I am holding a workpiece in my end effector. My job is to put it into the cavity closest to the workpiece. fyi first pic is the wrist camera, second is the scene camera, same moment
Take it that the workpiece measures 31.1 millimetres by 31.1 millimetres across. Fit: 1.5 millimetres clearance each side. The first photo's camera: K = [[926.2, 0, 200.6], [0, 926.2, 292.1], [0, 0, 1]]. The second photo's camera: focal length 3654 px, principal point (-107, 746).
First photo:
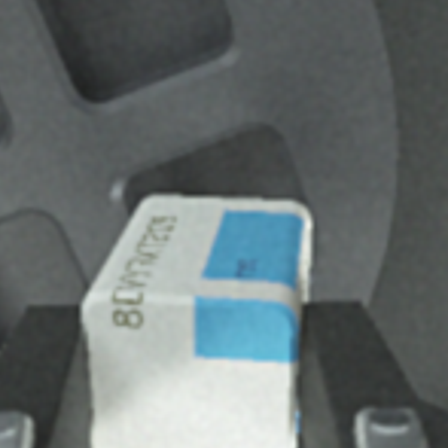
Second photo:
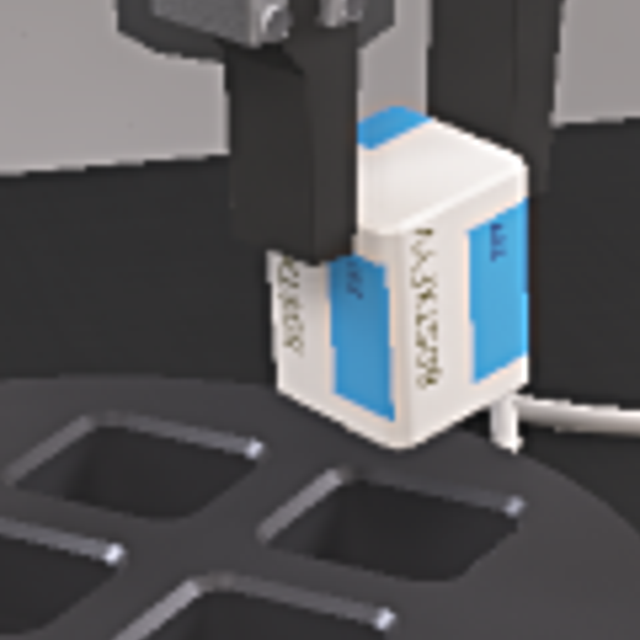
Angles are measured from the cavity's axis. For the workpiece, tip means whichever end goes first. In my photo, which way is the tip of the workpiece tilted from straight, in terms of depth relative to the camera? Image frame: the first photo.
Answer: Toward the camera
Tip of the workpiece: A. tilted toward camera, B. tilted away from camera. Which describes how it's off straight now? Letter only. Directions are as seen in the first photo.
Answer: A
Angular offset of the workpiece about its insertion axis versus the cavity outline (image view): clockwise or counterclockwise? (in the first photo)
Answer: clockwise
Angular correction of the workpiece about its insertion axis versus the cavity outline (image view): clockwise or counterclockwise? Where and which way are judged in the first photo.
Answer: counterclockwise
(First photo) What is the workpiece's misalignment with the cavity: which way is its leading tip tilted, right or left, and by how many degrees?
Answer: Right, 9 degrees
